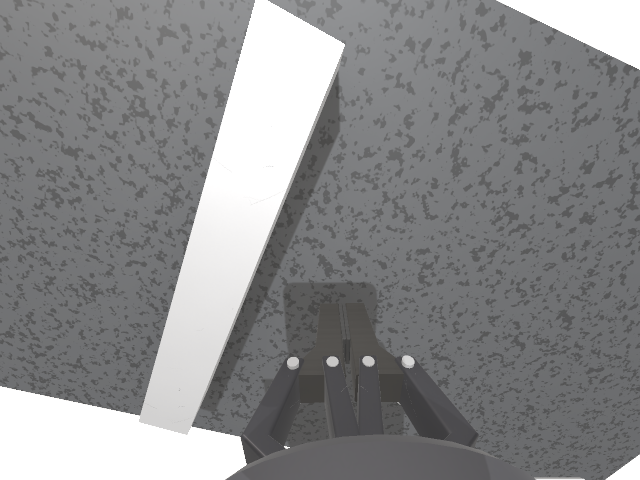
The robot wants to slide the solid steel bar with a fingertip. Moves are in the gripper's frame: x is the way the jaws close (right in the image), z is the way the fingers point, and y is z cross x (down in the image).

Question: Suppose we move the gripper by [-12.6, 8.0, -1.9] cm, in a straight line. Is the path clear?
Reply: No

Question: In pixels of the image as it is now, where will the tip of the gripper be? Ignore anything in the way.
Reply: [131, 445]

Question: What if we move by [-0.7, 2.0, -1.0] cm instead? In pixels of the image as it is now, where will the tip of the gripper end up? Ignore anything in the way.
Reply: [330, 357]

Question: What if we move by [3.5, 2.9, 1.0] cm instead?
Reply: [395, 341]
